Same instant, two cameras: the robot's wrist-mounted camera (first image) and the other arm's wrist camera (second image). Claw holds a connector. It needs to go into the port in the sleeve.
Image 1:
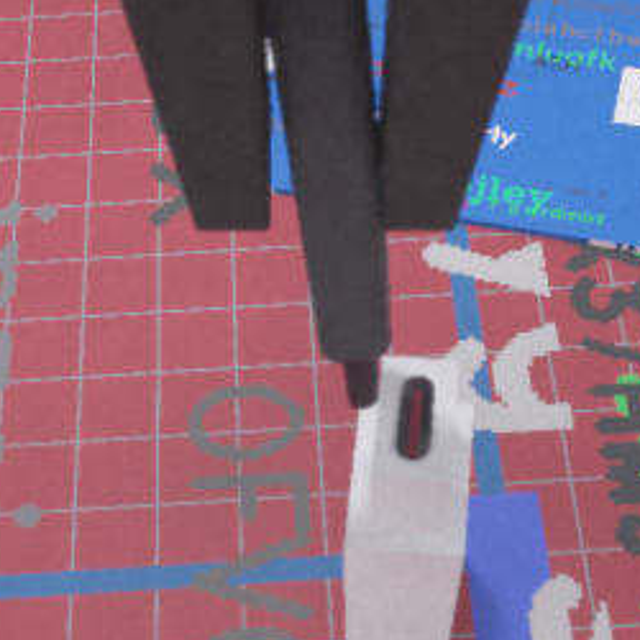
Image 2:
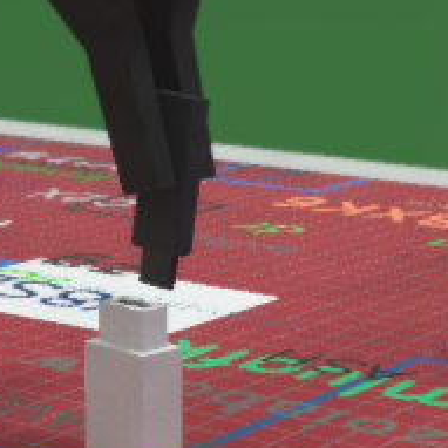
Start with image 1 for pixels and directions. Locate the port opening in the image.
(415, 417)

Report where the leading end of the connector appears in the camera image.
(363, 373)

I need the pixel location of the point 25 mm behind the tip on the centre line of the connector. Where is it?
(328, 76)

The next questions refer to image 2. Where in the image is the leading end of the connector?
(156, 285)

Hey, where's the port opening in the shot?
(132, 303)

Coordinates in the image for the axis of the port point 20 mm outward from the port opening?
(132, 198)

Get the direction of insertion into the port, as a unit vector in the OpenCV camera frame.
[-0.02, 0.96, 0.28]

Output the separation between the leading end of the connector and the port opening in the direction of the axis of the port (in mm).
3.0 mm

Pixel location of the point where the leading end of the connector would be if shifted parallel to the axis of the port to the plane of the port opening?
(156, 301)

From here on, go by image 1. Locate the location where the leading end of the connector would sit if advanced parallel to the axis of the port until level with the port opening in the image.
(362, 396)

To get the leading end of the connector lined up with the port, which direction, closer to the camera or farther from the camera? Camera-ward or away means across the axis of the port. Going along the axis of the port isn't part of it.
closer

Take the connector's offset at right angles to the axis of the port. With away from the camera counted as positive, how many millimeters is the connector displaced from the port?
1.9 mm

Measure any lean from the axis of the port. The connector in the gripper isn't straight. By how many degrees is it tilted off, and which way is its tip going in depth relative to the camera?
4°, tip toward the camera

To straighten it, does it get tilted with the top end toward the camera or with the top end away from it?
Top toward

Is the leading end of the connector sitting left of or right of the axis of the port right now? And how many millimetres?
left, 4.5 mm

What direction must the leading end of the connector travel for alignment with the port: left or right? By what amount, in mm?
right, 4.5 mm

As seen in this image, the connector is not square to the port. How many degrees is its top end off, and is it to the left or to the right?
6 degrees, to the left

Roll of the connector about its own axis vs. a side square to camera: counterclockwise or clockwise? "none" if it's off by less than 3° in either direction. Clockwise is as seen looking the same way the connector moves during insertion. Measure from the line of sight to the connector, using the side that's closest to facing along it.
clockwise
